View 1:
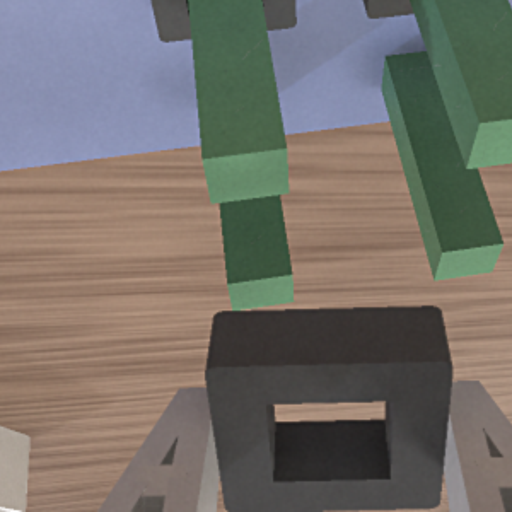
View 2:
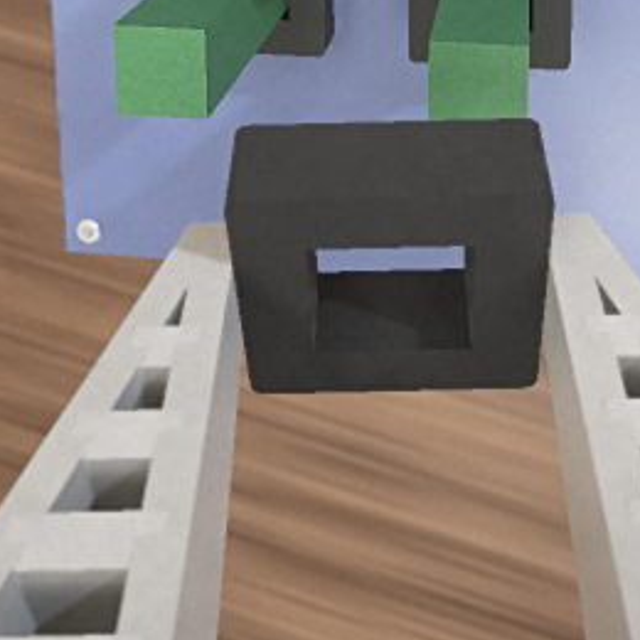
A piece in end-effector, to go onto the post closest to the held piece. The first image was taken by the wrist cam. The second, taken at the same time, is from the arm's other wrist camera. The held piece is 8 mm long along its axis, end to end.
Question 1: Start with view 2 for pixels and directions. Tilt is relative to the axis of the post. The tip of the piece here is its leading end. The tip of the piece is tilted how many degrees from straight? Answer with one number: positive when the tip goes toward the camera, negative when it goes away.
+20°

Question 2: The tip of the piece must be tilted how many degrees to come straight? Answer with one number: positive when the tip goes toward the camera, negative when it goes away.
-20°

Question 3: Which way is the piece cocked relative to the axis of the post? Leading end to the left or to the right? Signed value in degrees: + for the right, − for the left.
-11

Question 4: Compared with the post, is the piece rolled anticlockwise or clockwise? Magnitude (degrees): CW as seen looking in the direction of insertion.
0 degrees
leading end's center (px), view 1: (329, 383)
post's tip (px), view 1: (247, 177)
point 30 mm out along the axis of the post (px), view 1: (275, 390)
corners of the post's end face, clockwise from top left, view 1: (201, 159), (287, 148), (289, 193), (210, 204)
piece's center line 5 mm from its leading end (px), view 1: (330, 420)
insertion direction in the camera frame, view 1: [-0.16, -0.79, 0.60]
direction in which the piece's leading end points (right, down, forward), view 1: [-0.01, -0.52, 0.85]
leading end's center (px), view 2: (389, 221)
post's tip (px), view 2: (477, 90)
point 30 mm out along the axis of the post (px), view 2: (462, 225)
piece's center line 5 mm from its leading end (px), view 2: (390, 270)
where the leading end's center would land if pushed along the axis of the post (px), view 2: (423, 87)
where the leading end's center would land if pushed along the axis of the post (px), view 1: (292, 171)
